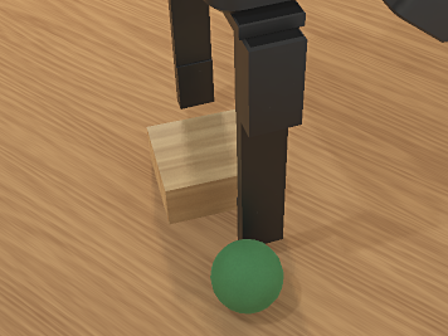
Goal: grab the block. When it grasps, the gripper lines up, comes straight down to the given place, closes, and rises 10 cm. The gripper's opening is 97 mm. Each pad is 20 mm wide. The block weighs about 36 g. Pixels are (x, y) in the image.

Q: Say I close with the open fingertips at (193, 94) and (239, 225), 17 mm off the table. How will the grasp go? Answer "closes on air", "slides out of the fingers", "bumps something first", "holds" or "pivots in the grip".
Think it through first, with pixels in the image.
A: Way in: clear.
The fingers overlap it by 7 mm from their tips.
Width at the pads: 46 mm
Once gripped, the pads press on it head-on.
Weight: about 36 g
Center of mass: (208, 163), 3 mm horizontally from the middle of where it's gripped
The pads can hold that.
Answer: holds
